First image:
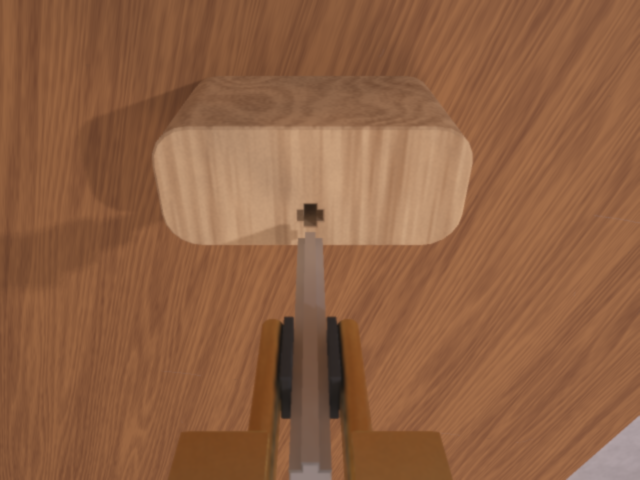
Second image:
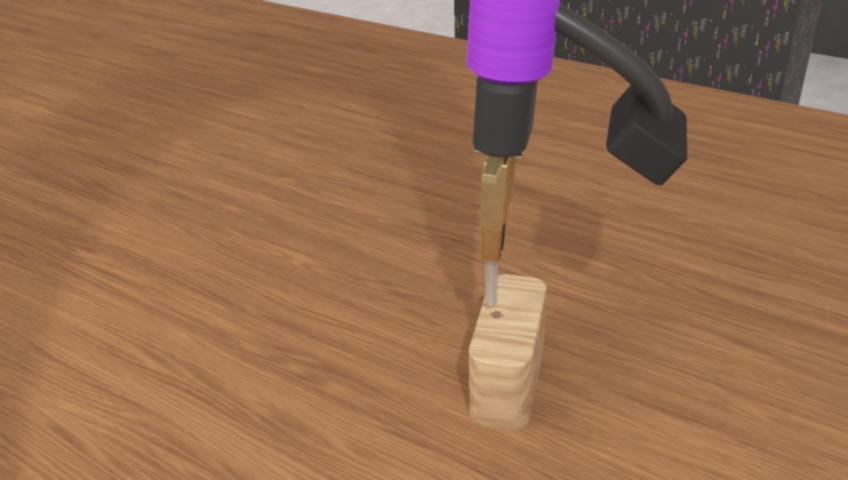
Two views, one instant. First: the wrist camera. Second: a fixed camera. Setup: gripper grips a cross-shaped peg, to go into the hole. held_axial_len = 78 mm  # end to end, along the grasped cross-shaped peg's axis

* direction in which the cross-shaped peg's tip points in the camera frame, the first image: [0.00, -0.55, 0.84]
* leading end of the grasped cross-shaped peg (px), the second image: [491, 302]
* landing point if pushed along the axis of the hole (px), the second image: [491, 313]
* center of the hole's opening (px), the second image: [497, 314]
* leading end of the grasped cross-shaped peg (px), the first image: [310, 241]
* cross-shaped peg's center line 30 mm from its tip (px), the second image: [491, 267]
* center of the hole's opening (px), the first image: [310, 215]
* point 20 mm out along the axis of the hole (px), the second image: [497, 291]
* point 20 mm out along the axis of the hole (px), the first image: [310, 249]
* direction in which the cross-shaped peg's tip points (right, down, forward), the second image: [0.04, 0.83, 0.55]
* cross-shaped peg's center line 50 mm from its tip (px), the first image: [310, 361]

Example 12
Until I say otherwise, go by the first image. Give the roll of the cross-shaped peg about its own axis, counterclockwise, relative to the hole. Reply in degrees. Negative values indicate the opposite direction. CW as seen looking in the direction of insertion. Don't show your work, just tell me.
0.0
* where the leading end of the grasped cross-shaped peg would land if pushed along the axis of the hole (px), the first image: [310, 226]
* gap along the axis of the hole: 9.4 mm

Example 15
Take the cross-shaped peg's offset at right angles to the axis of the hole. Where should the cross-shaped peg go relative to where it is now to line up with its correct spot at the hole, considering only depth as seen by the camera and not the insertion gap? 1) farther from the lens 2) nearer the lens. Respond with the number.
2

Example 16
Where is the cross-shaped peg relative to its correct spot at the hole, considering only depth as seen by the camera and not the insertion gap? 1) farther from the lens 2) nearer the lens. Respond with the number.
1

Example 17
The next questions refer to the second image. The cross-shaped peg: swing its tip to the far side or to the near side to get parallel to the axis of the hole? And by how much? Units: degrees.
0.0 degrees
